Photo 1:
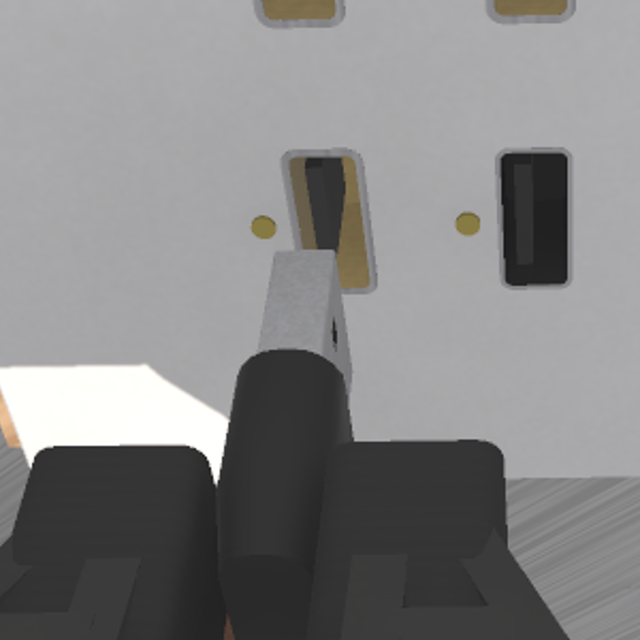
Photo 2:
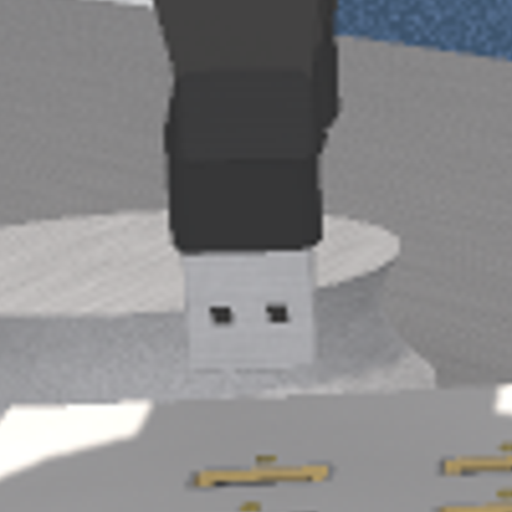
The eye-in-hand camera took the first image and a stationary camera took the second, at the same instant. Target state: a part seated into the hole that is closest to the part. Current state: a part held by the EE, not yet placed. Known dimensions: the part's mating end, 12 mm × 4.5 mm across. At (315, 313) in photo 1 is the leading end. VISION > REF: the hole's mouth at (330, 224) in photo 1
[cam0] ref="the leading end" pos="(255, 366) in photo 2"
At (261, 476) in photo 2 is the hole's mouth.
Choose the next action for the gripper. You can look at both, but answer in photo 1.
It's lined up and straight, so guide it straight in.
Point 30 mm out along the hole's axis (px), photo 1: (295, 491)
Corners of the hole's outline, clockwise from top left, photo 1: (287, 156), (354, 155), (371, 287), (309, 288)
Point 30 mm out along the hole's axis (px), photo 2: (243, 176)
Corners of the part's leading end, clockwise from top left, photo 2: (194, 363), (319, 357), (316, 368), (189, 374)
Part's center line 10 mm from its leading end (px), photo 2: (249, 265)
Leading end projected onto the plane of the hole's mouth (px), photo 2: (261, 475)
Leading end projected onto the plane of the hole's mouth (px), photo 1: (327, 224)
